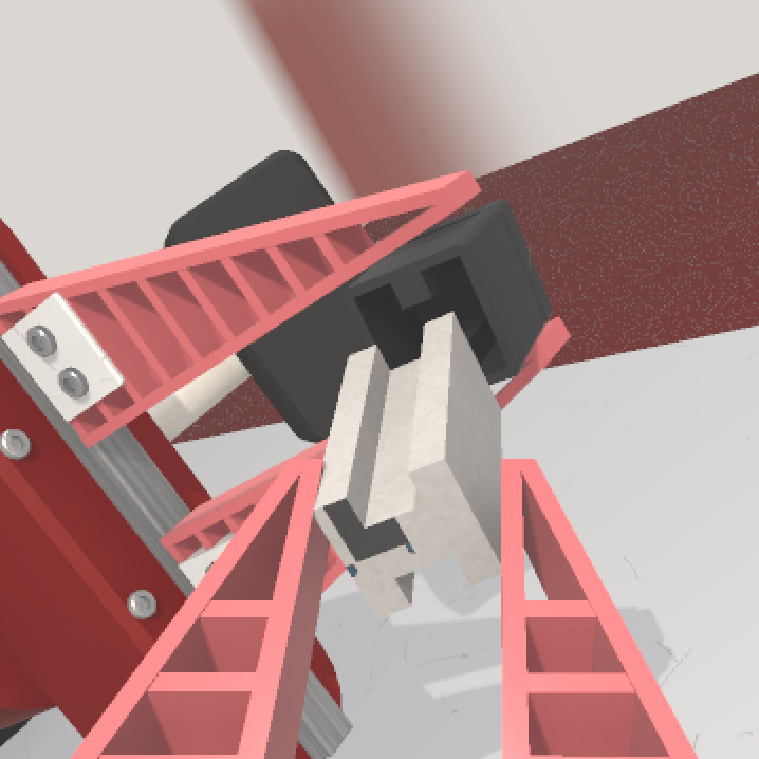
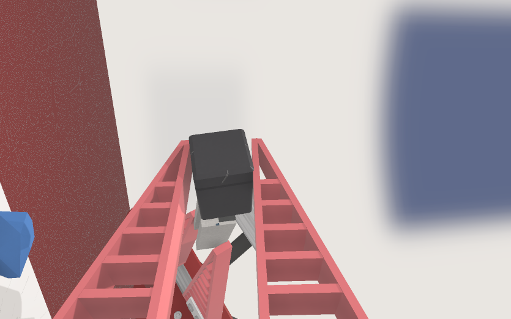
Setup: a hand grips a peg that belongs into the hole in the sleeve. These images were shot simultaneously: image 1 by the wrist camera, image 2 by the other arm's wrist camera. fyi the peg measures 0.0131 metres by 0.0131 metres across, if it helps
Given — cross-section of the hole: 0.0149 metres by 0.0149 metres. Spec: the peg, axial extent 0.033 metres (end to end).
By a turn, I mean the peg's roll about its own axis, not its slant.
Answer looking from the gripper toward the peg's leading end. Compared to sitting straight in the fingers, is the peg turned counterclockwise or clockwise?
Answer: Counterclockwise

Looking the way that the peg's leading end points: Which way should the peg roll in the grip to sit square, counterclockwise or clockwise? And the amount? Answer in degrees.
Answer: Clockwise, 24°

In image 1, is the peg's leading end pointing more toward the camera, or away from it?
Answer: Away

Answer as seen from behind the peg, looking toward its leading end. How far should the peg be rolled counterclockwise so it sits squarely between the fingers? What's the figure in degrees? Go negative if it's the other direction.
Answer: -24
